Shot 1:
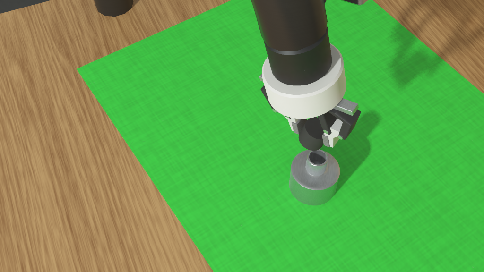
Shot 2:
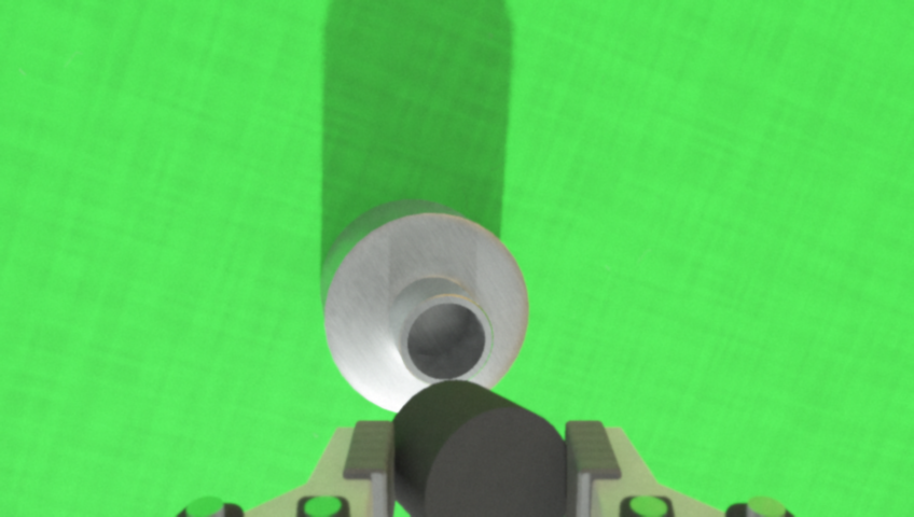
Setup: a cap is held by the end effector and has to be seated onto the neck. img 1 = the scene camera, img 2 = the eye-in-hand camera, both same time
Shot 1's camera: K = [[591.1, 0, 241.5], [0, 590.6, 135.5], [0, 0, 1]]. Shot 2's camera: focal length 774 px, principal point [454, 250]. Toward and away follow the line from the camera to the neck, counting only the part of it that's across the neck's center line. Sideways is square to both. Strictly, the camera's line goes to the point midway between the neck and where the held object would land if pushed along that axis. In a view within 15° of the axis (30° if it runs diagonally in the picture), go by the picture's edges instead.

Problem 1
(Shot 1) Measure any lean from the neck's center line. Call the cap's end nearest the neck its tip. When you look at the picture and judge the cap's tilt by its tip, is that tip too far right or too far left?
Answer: The tip is too far left.
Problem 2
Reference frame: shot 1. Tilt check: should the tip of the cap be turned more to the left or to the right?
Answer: right
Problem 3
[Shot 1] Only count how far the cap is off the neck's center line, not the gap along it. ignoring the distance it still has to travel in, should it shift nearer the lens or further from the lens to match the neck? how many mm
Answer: further from the lens, 5 mm
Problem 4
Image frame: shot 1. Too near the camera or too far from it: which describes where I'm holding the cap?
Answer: Too near the camera.
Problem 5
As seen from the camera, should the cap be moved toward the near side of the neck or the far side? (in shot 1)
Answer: far
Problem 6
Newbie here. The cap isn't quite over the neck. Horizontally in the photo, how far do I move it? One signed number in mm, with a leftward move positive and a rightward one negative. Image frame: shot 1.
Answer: -10 mm
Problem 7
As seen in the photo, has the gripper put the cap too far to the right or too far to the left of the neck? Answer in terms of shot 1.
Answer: It has put it too far to the left.
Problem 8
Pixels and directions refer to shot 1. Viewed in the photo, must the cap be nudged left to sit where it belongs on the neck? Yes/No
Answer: No
